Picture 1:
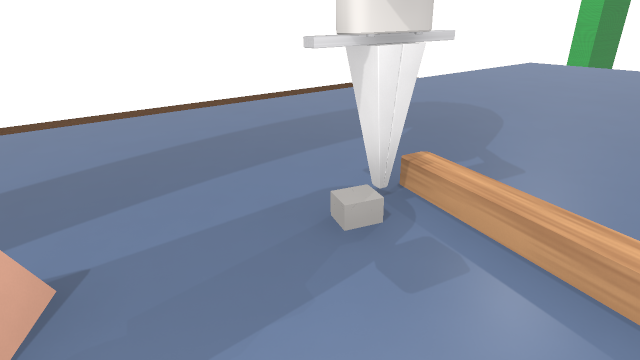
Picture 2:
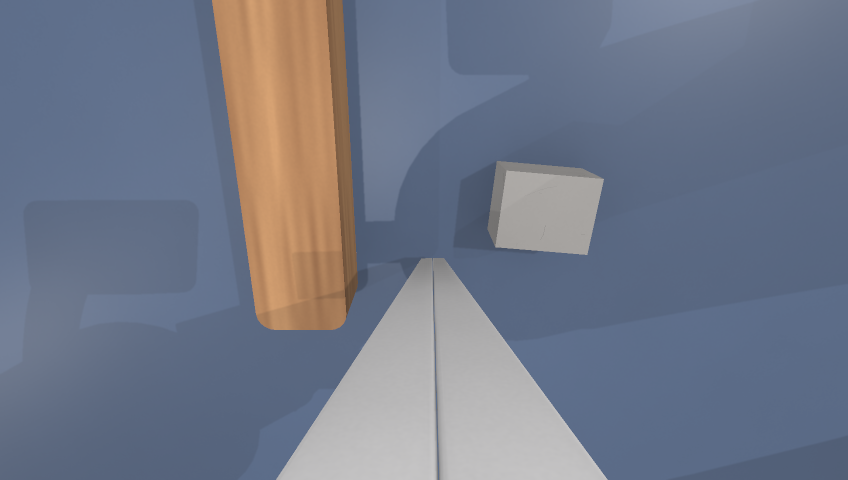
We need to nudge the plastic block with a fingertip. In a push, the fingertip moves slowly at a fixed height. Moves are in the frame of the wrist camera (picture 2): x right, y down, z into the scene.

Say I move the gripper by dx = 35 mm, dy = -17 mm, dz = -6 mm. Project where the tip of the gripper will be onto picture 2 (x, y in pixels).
(552, 213)

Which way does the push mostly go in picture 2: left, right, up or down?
right

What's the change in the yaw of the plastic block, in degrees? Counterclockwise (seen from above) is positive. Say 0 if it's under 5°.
18

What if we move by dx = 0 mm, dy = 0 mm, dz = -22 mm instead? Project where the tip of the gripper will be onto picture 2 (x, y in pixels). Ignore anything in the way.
(434, 275)

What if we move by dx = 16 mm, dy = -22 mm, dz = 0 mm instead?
(487, 196)
